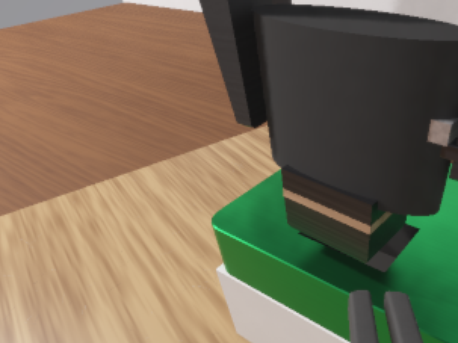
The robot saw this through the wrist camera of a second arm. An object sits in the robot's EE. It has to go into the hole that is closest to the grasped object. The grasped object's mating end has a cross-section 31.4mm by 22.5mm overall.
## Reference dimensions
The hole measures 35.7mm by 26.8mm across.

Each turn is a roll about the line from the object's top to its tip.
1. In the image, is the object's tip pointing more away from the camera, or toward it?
Away
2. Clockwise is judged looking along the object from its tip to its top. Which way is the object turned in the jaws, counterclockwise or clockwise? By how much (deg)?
Counterclockwise, 7 degrees
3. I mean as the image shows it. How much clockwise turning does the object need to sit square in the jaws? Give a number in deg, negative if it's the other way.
-7
